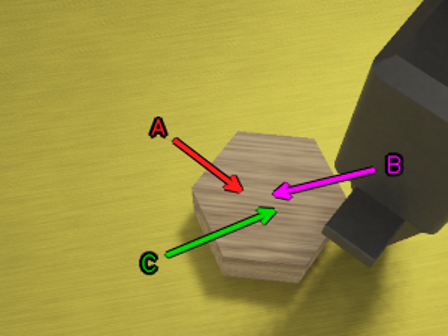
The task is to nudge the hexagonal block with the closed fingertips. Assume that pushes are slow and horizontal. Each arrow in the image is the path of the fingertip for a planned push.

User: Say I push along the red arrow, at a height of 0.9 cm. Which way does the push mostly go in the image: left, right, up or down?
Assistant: right

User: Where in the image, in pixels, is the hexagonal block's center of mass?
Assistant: (268, 207)

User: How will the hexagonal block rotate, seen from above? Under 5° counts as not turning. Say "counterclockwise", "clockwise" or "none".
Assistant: none
